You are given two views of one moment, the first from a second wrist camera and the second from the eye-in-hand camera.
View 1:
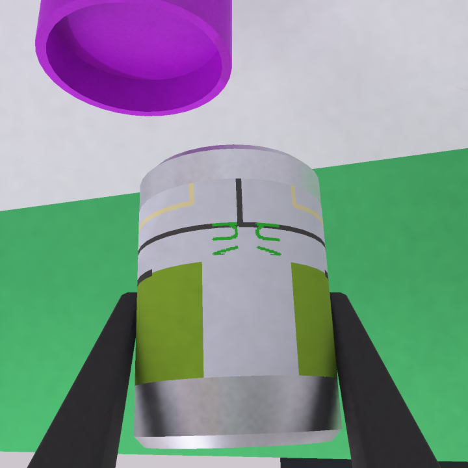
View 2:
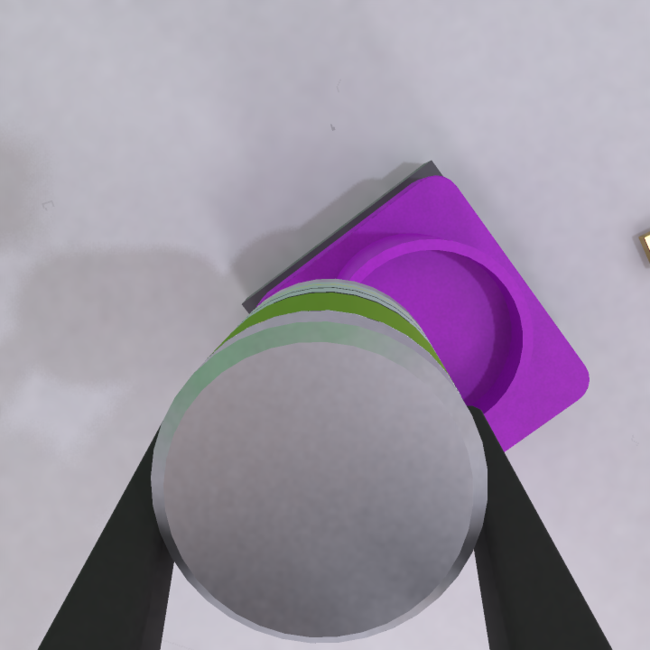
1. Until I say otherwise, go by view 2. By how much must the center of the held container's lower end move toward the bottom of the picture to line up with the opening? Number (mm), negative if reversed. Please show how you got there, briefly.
Leading end at x=330, y=383, opening at x=430, y=342
Gap along the axis ≈ 32.9 mm
Pushed straight in, it lands at x=329, y=350
Its miss has a component of 7.9 px toward the bottom of the picture
Scale that way ≈ 4.25 px/mm
Offset = 7.9 / 4.25 = 1.9 mm
Answer: -1.9
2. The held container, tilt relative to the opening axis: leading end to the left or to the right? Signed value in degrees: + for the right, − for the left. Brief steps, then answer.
Leading end at x=330, y=383
50 mm back along its center line: x=319, y=479
If it were straight, that would be at x=333, y=477
The difference has a component of 14.0 px to the left
At about 8.23 px/mm, that's 14.0 / 8.23 = 1.7 mm
Its tail end leans asin(1.7 / 50) = 2° that way, so its leading end points to the right
Answer: 2
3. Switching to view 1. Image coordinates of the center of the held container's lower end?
x=229, y=183
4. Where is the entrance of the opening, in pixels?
x=136, y=65
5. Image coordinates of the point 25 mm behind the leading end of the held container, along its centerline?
x=233, y=291
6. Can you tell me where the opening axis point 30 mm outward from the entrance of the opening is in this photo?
x=128, y=175
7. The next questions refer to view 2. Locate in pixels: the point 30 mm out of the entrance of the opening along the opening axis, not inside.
x=452, y=370
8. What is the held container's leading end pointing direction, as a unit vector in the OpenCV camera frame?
[0.03, -0.16, 0.99]
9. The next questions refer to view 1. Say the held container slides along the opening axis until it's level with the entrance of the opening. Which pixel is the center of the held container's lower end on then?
x=229, y=60
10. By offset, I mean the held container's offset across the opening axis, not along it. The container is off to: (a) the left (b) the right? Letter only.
b
